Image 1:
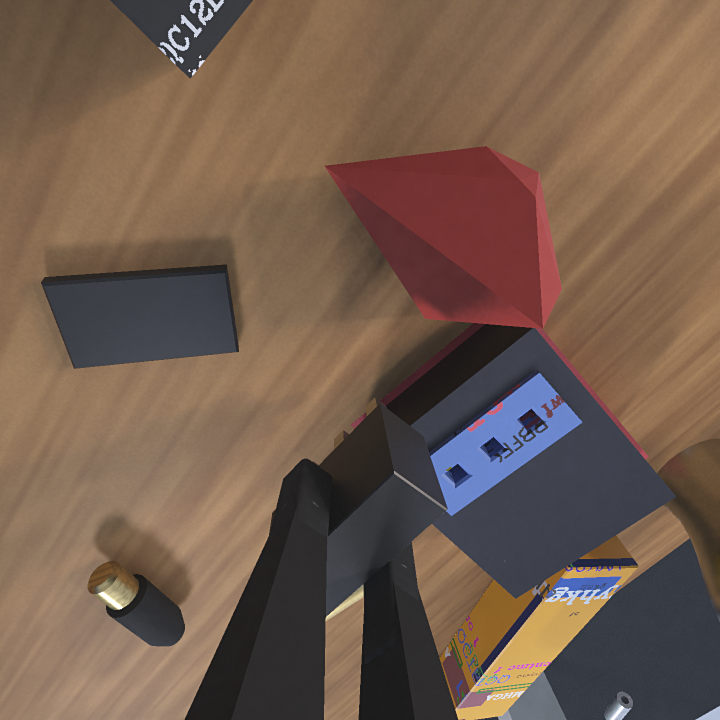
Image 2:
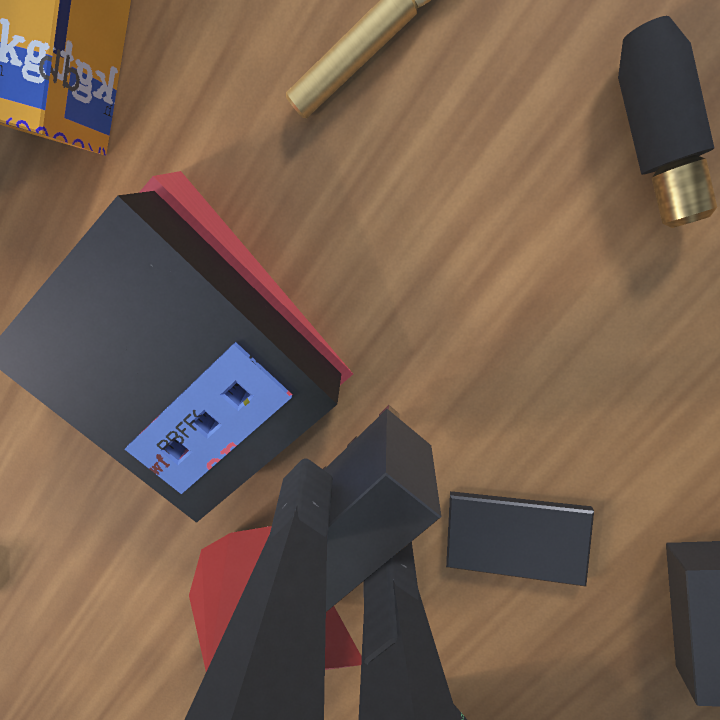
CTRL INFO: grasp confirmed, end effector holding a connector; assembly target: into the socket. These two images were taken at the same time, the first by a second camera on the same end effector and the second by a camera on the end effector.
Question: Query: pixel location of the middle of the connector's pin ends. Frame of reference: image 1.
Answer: (343, 438)
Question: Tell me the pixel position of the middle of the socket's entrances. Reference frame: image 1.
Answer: (492, 448)
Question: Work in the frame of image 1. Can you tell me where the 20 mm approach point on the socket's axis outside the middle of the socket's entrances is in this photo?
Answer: (516, 498)
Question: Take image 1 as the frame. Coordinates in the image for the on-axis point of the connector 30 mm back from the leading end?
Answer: (348, 520)
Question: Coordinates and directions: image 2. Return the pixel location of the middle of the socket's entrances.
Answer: (205, 424)
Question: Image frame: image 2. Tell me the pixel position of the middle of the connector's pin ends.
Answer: (357, 444)
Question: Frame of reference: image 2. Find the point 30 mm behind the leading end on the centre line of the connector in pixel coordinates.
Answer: (347, 523)
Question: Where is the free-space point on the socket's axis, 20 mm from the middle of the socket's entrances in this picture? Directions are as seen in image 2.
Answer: (177, 469)
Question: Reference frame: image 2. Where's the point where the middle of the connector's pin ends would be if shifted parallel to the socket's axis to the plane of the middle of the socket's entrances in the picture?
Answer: (357, 441)
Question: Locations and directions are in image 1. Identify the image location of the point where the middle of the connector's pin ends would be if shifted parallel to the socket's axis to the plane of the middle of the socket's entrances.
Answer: (344, 435)
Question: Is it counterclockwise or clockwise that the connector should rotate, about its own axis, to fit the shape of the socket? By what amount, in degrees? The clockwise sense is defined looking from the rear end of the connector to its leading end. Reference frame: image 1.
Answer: clockwise, 6°
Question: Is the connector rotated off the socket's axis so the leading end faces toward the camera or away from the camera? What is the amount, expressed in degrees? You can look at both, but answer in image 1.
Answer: toward, 1°
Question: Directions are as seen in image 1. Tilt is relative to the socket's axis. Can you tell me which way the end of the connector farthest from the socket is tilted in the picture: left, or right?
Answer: Right
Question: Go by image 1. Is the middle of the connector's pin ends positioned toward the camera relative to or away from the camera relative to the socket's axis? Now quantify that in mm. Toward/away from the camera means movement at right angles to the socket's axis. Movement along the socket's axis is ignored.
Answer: toward, 14.0 mm
